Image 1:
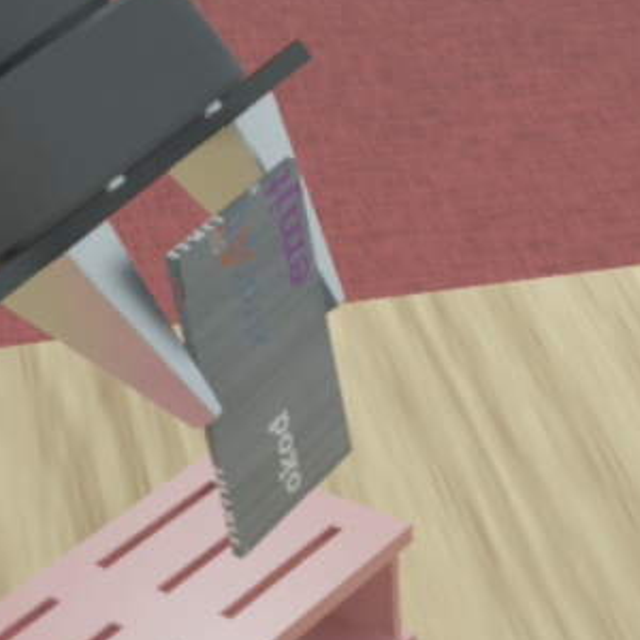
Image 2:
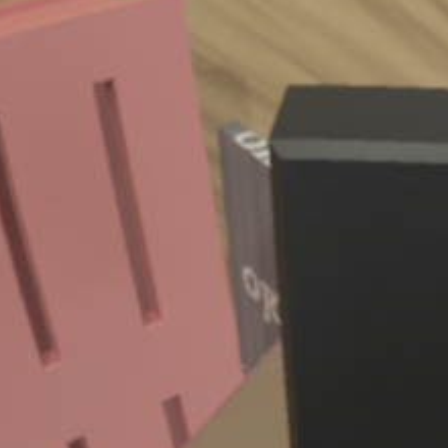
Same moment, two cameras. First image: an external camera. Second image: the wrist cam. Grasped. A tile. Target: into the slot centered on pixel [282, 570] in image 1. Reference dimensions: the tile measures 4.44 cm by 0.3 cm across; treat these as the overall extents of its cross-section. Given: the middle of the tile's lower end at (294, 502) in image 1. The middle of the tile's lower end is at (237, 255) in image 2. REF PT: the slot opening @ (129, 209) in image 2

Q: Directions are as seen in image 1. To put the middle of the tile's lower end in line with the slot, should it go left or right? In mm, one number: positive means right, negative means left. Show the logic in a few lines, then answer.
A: Tip at (294, 502), slot at (282, 570)
Gap along the axis ≈ 24.3 mm
Pushed straight in, it lands at (299, 585)
Its miss has a component of 15.9 px right
Scale that way ≈ 4.08 px/mm
Offset = 15.9 / 4.08 = 3.9 mm
Answer: -3.9
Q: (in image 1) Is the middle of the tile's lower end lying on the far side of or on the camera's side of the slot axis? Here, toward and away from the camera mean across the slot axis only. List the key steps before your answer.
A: Image 1: tip at (294, 502), slot at (282, 570)
Image 2: tip at (237, 255), slot at (129, 209)
Let g be the gap along the axis, d the offset away from image 1's camera, and s the offset to the right in image 1
s ≈ 3.9 mm
In image 1 it looks 15.9 mm out along the axis: 0.82 g + 0.57 d = 15.9
In image 2 it looks 17.3 mm out along the axis: 0.46 g - 0.89 d - 0.02 s = 17.3
Solving: g = 24.3 mm, d = -7.0 mm
Answer: Camera's side
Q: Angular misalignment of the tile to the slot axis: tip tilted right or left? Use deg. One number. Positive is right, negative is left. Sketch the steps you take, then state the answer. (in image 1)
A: Tip at (294, 502)
50 mm back along its center line: (259, 335)
If it were straight, that would be at (284, 322)
The difference has a component of 25.7 px left
At about 4.35 px/mm, that's 25.7 / 4.35 = 5.9 mm
Its back end leans asin(5.9 / 50) = 7° that way, so its tip points right
Answer: 7
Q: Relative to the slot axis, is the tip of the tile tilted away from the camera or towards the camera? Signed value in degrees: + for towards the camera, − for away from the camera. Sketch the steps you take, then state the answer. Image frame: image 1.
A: Tip at (294, 502)
50 mm back along its center line: (259, 335)
If it were straight, that would be at (284, 322)
The difference has a component of 9.8 px towards the camera
At about 2.11 px/mm, that's 9.8 / 2.11 = 4.6 mm
Its back end leans asin(4.6 / 50) = 5° that way, so its tip points away from the camera
Answer: -5
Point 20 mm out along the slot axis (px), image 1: (278, 502)
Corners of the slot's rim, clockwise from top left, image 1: (219, 613), (331, 524), (342, 529), (230, 618)
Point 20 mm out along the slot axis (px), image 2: (178, 245)
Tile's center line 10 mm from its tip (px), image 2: (269, 286)
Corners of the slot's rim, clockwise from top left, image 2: (94, 85), (114, 79), (163, 320), (145, 327)
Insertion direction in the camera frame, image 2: [-0.58, -0.38, 0.72]
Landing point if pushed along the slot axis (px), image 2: (171, 211)
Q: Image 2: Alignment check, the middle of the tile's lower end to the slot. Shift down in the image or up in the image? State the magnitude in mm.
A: Up, 2.1 mm
